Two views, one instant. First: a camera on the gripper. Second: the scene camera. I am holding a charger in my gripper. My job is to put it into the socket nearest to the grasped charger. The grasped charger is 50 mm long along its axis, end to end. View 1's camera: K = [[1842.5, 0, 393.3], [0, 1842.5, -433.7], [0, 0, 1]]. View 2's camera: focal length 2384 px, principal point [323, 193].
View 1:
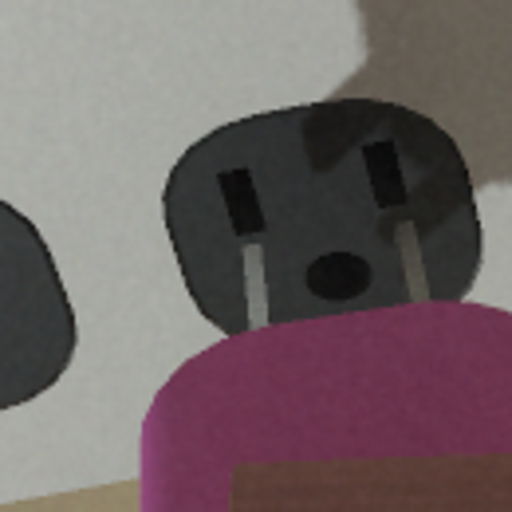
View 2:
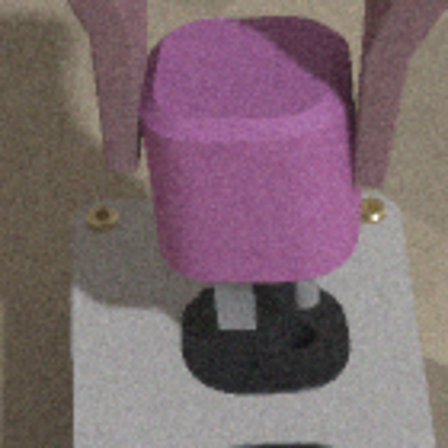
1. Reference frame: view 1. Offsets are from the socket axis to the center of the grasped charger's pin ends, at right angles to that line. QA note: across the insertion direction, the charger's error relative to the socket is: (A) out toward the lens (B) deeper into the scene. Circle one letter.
B
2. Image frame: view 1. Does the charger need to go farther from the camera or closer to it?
Closer to the camera, by 0.7 mm.
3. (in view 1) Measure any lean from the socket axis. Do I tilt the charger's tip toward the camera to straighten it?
Yes.
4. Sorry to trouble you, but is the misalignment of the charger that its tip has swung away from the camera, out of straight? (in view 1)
Yes
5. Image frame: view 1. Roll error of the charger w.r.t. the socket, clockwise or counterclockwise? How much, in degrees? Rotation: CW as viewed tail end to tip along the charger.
8° clockwise
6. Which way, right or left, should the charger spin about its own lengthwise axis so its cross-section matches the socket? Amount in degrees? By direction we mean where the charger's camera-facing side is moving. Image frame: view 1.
8° left
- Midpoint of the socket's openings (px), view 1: [325, 230]
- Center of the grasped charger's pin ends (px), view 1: [335, 309]
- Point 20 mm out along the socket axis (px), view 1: [334, 426]
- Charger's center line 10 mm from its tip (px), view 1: [349, 399]
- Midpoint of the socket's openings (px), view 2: [265, 335]
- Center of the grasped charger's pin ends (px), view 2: [270, 302]
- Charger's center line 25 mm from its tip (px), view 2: [258, 189]
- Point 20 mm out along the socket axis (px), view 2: [267, 255]
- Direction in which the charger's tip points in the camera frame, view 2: [0.07, 0.77, 0.63]
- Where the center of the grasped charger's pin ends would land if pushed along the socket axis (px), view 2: [269, 333]
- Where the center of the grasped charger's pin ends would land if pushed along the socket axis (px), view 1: [332, 236]
